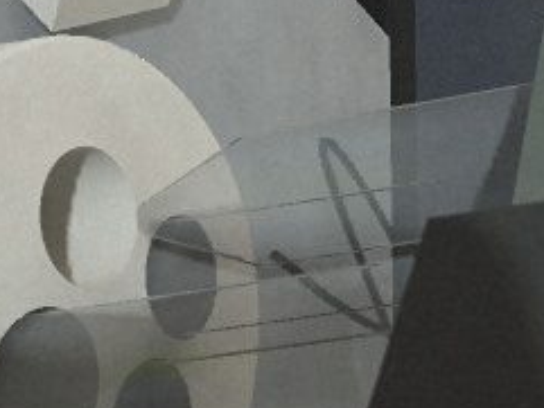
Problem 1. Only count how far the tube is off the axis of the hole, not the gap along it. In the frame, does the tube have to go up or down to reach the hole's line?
It has to go up in the frame.
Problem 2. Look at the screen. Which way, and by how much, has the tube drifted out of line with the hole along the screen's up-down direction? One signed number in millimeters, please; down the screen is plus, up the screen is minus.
+1.8 mm
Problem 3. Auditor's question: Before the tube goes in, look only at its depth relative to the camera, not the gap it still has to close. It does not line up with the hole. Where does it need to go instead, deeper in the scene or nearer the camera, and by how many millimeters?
Nearer the camera, 1.4 mm
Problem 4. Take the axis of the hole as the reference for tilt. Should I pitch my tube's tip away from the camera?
No.
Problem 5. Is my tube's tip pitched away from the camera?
Yes.
